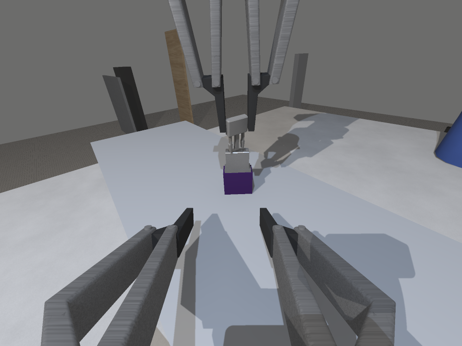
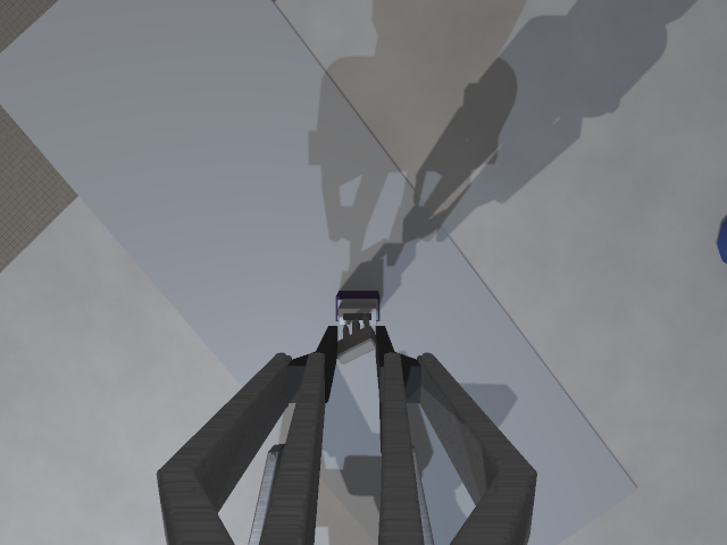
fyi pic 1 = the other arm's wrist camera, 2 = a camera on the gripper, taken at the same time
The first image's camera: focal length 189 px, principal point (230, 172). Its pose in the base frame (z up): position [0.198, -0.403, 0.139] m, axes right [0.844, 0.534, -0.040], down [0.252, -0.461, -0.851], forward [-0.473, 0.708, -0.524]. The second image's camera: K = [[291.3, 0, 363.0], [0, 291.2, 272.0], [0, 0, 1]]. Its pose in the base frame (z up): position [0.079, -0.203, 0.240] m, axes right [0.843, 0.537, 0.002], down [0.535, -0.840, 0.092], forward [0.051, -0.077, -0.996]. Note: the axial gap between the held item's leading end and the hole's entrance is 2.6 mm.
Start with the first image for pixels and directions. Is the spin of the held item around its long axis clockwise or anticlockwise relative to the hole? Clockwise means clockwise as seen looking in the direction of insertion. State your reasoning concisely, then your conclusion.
Across its leading end, its midline runs from (229, 151) to (242, 147)
Matched to the hole, that would run from (228, 149) to (244, 149)
So it's rolled about 29° anticlockwise
Final answer: anticlockwise

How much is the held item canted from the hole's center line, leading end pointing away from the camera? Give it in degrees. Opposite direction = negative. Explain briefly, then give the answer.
If it were straight, the held item would be seen about 65° from end-on
It's seen about 54° from end-on
Its back end leans 65 - 54 = 11° nearer to the camera, so its leading end points further from the camera
Final answer: 11

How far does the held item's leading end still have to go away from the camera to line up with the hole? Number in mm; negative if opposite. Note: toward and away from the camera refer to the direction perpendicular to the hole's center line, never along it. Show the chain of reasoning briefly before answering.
The first image: leading end at (236, 149), hole at (237, 150)
The second image: leading end at (356, 321), hole at (357, 316)
Let g be the gap along the axis, d the offset away from the first image's camera, and s the offset to the right in the first image
s ≈ -0.7 mm
In the first image it looks 1.2 mm out along the axis: 0.91 g + 0.42 d = 1.2
In the second image it looks 3.4 mm out along the axis: 0.24 g - 0.97 d - 0.06 s = 3.4
Solving: g = 2.6 mm, d = -2.8 mm
Final answer: 2.8

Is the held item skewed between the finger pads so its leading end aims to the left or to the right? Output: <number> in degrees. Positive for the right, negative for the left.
-2

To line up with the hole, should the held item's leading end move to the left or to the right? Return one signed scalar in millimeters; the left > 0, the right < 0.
-0.7

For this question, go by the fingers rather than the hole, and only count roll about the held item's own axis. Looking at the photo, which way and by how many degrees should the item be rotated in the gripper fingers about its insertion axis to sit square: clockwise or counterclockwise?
clockwise, 28°

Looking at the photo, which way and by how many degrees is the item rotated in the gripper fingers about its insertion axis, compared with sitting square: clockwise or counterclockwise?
counterclockwise, 28°
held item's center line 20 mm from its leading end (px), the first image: (236, 132)
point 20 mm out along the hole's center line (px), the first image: (236, 132)
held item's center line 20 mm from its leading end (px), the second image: (356, 337)
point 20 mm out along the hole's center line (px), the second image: (356, 325)
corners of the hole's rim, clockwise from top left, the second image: (342, 313), (371, 313), (371, 320), (343, 320)
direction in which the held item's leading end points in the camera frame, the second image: [-0.04, -0.29, 0.96]
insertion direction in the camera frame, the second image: [0.00, -0.09, 1.00]
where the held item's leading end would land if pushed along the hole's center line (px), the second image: (356, 320)
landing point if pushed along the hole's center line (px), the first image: (236, 151)

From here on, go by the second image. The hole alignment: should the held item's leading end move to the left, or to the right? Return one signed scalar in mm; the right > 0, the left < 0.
0.8

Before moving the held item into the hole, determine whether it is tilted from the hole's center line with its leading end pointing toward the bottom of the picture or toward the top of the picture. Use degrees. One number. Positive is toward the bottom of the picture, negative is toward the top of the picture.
-11
